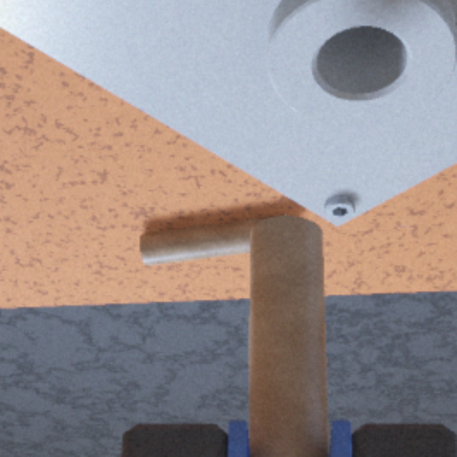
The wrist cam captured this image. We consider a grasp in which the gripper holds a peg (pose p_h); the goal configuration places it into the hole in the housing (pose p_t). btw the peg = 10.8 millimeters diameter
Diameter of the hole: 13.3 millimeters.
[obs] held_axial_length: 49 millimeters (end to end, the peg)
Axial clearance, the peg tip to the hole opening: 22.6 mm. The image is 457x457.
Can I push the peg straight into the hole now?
No. Tilt the peg's back end 3 degrees nearer to the camera, pivoting on its tip. Move the peg 11 mm to the right and 9 mm nearer to the camera. Then guide it straight in.

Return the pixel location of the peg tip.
(286, 235)

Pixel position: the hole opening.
(361, 65)

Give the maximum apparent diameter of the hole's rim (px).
92

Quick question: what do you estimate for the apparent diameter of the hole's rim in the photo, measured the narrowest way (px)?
67

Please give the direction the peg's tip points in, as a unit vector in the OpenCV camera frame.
[-0.01, -0.96, 0.29]

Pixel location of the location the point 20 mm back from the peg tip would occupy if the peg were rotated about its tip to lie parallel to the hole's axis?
(286, 359)

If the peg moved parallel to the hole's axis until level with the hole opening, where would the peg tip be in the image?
(286, 109)
